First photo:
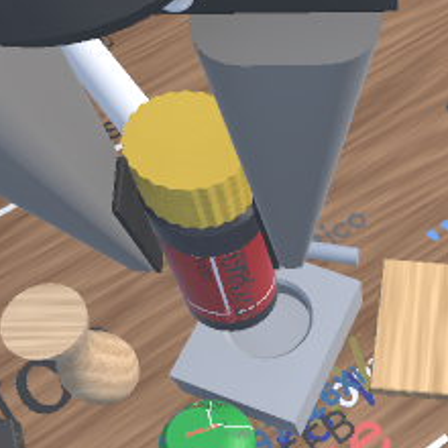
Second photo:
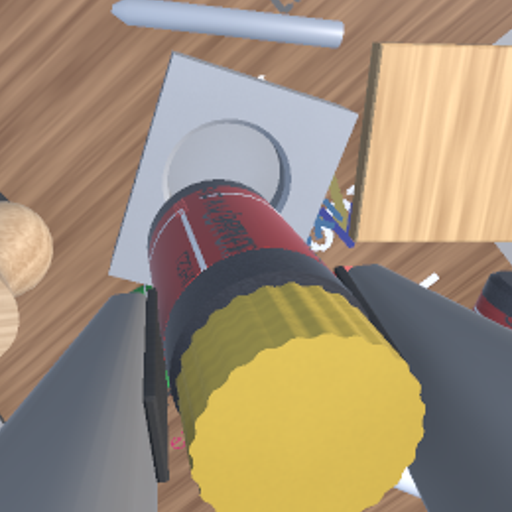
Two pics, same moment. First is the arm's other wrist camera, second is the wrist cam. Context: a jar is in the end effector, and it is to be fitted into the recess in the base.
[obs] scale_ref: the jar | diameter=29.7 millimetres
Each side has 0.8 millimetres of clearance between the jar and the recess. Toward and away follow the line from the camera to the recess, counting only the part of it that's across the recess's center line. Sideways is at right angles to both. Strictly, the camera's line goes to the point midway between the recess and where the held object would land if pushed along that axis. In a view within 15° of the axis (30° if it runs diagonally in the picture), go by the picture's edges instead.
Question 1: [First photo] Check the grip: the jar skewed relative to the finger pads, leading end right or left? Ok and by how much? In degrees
left, 5°
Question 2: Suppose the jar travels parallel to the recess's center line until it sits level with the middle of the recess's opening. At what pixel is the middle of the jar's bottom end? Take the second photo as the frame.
[205, 204]
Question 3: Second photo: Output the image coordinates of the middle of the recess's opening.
[227, 183]
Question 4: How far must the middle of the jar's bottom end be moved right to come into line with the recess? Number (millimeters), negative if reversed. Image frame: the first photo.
7.8
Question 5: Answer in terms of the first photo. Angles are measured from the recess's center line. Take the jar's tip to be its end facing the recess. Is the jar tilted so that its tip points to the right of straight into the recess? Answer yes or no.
no
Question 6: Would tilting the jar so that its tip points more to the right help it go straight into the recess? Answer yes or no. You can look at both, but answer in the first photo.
yes
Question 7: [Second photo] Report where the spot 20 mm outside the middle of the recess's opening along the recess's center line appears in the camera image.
[237, 209]
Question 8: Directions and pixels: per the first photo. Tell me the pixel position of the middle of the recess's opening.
[267, 317]
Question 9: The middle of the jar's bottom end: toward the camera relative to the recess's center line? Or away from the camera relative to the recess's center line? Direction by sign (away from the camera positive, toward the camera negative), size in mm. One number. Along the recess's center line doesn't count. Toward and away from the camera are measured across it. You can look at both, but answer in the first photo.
-2.4
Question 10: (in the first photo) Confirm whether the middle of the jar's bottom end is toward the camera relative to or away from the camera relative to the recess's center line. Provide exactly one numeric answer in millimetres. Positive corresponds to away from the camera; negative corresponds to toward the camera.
-2.4
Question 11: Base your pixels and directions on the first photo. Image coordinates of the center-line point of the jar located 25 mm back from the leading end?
[218, 244]
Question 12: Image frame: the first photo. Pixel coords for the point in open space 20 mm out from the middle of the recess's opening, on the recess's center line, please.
[255, 286]
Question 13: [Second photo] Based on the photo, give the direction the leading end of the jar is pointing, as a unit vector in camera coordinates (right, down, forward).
[-0.15, -0.30, 0.94]
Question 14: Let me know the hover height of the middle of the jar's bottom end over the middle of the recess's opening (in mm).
24.1 mm
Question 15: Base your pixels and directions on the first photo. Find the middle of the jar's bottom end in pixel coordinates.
[232, 294]
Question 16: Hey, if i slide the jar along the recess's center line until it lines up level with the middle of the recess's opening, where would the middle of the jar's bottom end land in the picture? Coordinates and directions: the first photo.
[249, 330]
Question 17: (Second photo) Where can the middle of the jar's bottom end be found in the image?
[213, 241]
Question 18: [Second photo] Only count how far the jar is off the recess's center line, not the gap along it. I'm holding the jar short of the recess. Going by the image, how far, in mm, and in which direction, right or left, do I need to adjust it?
7.2 mm, right
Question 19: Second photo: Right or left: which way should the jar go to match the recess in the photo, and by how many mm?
Right, 7.2 mm
